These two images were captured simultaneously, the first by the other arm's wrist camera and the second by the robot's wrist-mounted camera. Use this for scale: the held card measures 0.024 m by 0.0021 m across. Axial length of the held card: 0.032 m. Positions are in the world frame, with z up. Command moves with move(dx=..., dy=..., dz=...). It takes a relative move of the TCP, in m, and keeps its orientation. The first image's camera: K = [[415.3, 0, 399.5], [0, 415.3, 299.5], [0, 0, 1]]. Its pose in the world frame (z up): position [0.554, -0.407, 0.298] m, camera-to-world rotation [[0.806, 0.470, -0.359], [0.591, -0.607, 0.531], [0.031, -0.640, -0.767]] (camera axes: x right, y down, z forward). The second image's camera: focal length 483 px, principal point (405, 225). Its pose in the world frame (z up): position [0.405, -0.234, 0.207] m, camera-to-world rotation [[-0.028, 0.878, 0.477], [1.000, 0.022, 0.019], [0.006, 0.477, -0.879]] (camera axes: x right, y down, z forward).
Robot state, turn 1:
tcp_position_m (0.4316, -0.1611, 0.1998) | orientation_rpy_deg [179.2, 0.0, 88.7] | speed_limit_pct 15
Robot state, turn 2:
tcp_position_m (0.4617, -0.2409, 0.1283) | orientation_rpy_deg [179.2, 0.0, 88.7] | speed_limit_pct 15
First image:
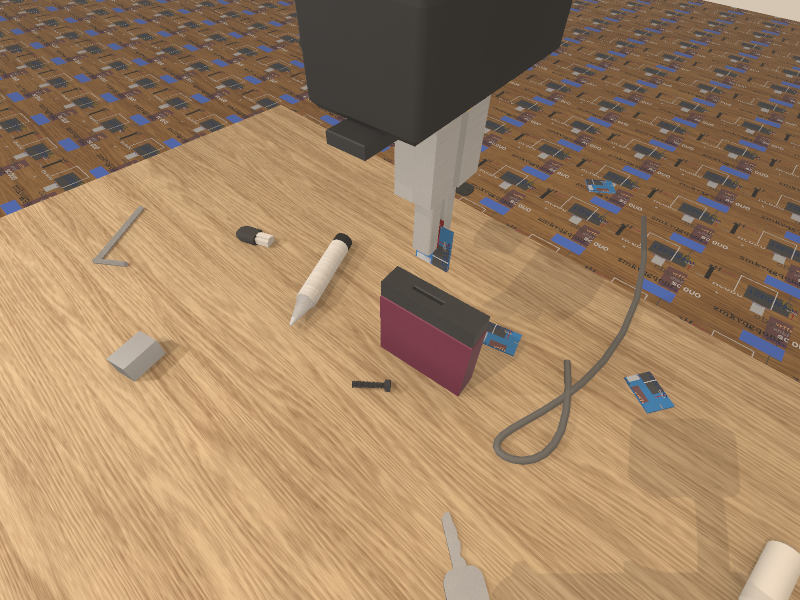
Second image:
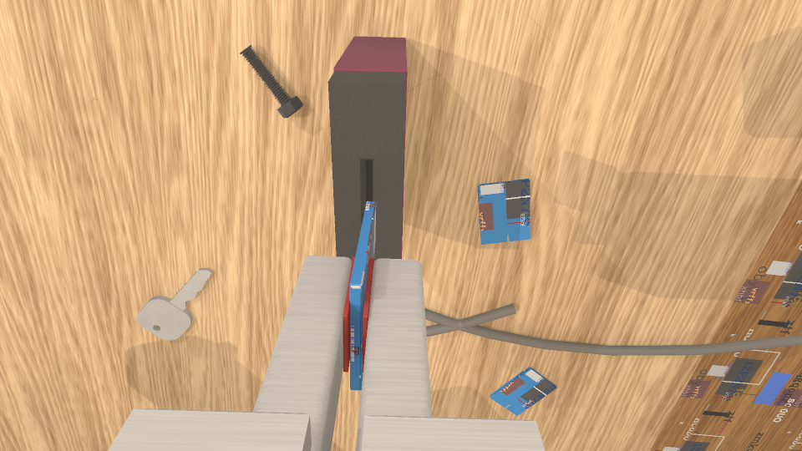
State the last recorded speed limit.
15%

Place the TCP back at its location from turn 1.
move(dx=-0.0301, dy=0.0798, dz=0.0715)

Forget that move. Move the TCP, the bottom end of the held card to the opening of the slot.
move(dx=0.0015, dy=-0.0024, dz=-0.0280)
